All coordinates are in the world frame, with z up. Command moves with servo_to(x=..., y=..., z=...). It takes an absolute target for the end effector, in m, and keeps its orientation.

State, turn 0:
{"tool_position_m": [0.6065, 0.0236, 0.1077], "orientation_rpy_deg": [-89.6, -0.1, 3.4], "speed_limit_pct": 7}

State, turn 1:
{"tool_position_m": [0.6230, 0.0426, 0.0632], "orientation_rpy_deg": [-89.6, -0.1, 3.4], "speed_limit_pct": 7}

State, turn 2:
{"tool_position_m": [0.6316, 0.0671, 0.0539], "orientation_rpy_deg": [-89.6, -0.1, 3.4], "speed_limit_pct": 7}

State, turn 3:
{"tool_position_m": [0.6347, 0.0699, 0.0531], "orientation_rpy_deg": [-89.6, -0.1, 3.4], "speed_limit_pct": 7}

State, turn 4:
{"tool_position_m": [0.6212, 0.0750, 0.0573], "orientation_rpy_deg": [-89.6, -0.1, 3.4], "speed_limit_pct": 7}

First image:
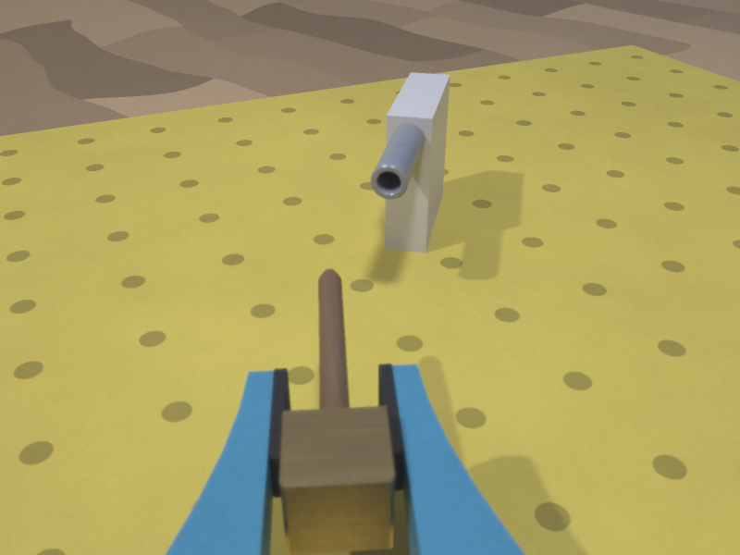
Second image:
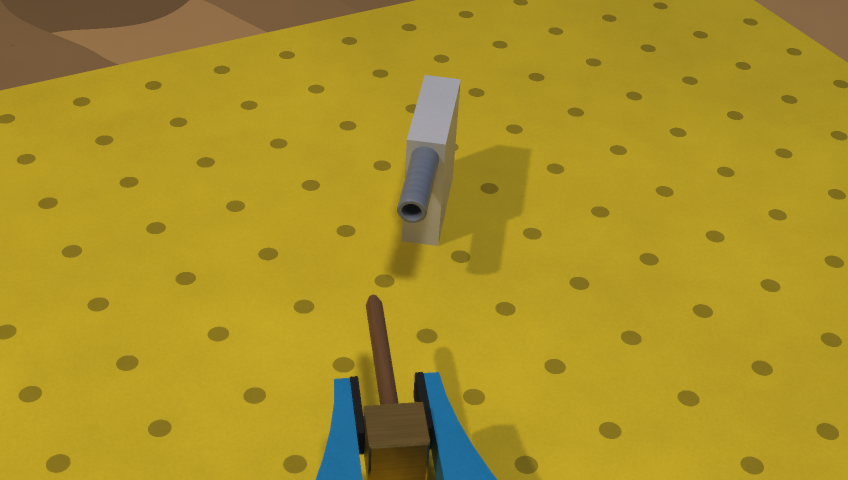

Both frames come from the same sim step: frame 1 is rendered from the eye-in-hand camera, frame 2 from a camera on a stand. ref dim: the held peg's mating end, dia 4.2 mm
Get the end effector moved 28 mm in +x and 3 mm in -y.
servo_to(x=0.6492, y=0.0720, z=0.0573)

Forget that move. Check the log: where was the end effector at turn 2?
[0.6316, 0.0671, 0.0539]
